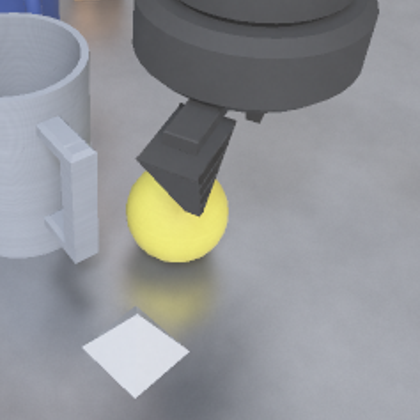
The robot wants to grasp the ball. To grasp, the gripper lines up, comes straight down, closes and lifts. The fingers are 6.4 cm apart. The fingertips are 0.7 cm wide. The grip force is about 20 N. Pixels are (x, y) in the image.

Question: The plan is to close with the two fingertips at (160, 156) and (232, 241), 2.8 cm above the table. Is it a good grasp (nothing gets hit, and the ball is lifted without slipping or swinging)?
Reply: Yes
